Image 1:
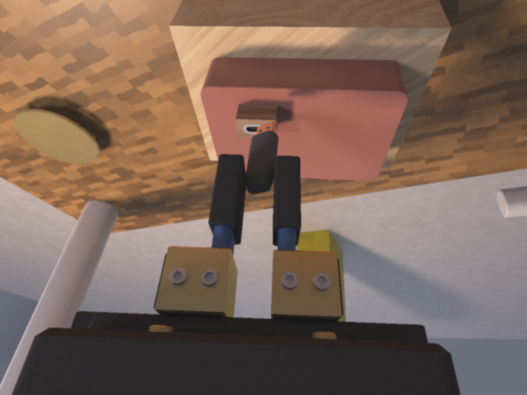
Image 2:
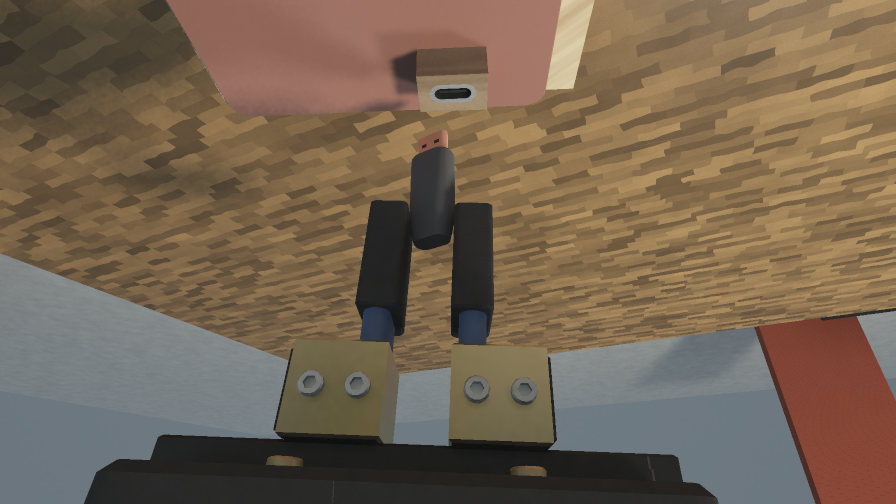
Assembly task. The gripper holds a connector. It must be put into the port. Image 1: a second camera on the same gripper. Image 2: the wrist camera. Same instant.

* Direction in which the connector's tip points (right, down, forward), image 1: [0.08, -0.82, 0.57]
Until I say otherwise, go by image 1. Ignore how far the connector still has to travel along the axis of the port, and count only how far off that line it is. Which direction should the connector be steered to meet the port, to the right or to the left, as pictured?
It should be steered to the left.
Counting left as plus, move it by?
4.0 mm
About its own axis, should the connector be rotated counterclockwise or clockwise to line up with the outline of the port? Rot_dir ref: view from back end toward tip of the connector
Clockwise
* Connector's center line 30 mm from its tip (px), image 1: (258, 185)
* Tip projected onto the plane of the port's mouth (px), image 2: (433, 119)
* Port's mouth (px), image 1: (256, 129)
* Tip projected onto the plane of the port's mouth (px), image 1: (268, 115)
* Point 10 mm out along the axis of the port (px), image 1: (253, 146)
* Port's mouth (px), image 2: (452, 93)
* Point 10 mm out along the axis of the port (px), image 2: (453, 123)
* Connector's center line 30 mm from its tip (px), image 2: (431, 237)
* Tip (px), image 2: (433, 136)
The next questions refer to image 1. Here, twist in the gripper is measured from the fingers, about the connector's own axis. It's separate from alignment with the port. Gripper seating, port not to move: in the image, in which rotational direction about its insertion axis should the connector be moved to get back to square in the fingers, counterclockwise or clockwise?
Clockwise
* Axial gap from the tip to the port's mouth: 6.1 mm
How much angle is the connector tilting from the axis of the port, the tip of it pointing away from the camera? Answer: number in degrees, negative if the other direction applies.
+1
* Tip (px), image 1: (266, 125)
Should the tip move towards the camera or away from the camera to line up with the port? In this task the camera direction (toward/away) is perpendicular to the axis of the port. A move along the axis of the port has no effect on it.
Away
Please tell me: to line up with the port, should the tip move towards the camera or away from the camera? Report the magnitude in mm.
Away, 9.1 mm
